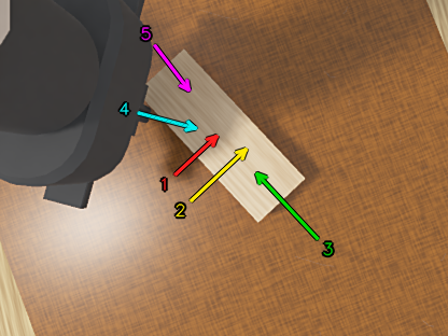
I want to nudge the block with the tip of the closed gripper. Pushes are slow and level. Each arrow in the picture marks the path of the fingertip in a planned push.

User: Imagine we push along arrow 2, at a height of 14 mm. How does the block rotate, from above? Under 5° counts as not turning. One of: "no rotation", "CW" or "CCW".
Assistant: CCW
